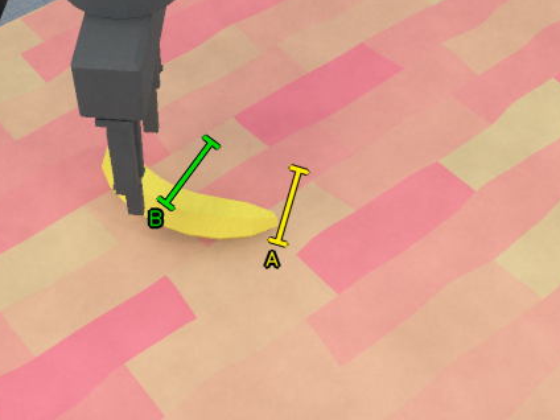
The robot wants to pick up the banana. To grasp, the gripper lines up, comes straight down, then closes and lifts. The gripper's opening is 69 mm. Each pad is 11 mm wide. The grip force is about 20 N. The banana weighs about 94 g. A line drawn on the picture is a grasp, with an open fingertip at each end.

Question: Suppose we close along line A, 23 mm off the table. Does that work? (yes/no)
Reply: no
